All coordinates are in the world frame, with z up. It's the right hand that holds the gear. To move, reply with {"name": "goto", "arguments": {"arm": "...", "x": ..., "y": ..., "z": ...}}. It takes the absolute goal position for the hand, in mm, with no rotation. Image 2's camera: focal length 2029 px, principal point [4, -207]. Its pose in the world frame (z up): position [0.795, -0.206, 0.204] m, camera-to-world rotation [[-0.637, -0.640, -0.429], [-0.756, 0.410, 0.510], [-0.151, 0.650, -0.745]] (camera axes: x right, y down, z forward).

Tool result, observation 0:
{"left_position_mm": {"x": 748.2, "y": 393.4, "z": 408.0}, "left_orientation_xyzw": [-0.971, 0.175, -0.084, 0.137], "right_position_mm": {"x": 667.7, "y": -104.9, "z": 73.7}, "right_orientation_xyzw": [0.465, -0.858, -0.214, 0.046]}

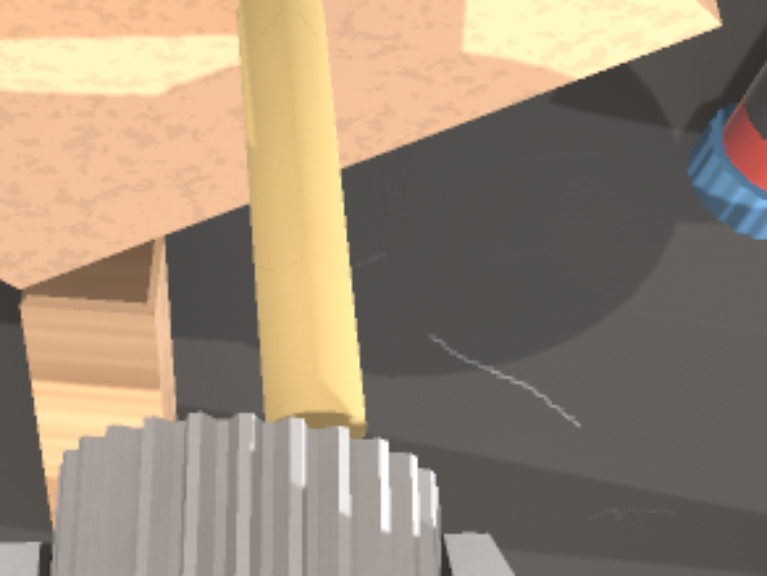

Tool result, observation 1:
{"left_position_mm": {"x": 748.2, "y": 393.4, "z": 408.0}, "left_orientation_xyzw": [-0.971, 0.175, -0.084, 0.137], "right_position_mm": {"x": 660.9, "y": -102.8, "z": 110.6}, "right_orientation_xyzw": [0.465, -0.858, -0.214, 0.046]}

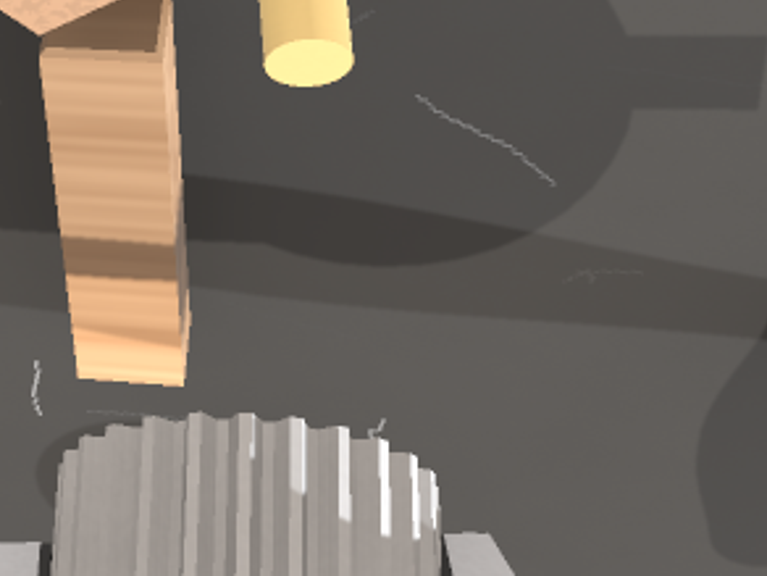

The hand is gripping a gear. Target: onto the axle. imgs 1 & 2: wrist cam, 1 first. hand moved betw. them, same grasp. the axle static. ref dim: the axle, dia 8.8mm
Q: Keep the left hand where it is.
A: {"name": "goto", "arguments": {"arm": "left", "x": 748.2, "y": 393.4, "z": 408.0}}

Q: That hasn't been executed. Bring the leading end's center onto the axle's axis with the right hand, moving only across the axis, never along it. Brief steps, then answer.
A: Now at {"x": 660.9, "y": -102.8, "z": 110.6}
Move by {"x": -1.0, "y": -9.9, "z": -0.2}
x: 660.9 - 1.0 = 659.9
y: -102.8 - 9.9 = -112.7
z: 110.6 - 0.2 = 110.4
Final answer: {"name": "goto", "arguments": {"arm": "right", "x": 659.9, "y": -112.7, "z": 110.4}}
